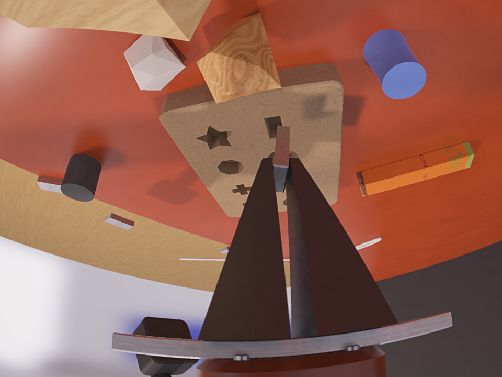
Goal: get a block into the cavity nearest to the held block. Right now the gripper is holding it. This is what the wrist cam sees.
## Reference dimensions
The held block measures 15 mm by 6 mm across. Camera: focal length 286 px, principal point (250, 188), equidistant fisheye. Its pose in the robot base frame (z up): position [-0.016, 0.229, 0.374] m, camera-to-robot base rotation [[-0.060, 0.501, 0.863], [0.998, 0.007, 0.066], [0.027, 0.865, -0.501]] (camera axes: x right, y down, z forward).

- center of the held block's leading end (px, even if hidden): (282, 138)
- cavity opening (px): (275, 128)
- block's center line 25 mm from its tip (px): (279, 172)
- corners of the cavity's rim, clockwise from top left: (265, 119), (280, 116), (284, 137), (270, 139)
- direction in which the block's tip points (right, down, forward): [0.13, -0.71, 0.70]
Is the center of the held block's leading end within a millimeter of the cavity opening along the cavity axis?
no
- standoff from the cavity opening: 14.5 mm
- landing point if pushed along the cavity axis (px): (279, 117)
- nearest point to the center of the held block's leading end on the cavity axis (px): (277, 149)
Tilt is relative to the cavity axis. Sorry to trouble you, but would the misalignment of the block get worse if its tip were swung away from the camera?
Yes
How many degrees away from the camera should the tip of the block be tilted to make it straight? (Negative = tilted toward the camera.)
-15.7°
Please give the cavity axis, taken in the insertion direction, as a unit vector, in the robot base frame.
[0.00, 0.00, -1.00]
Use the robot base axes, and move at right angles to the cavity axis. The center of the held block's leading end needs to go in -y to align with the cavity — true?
yes
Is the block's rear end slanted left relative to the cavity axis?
yes
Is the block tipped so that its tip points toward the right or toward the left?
Its tip points toward the right.
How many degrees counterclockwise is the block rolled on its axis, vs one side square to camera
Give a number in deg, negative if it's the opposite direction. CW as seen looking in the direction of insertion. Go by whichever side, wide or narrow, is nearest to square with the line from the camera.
-2.3
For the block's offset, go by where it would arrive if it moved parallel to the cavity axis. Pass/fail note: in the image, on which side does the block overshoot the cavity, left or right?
Right
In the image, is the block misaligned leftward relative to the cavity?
No
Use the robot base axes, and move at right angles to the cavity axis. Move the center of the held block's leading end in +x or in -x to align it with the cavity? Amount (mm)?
+x, 8.9 mm
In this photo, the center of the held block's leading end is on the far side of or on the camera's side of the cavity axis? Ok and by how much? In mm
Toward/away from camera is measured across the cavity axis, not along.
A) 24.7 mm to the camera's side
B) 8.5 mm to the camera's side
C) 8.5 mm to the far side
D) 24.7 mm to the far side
B
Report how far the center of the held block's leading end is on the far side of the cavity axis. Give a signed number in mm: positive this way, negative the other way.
-8.5
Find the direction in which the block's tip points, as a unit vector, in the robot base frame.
[0.24, 0.17, -0.96]
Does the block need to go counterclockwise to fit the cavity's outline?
Yes
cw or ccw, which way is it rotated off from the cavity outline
cw
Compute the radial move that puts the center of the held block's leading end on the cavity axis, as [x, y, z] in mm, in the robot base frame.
[8.9, -1.1, 0.0]
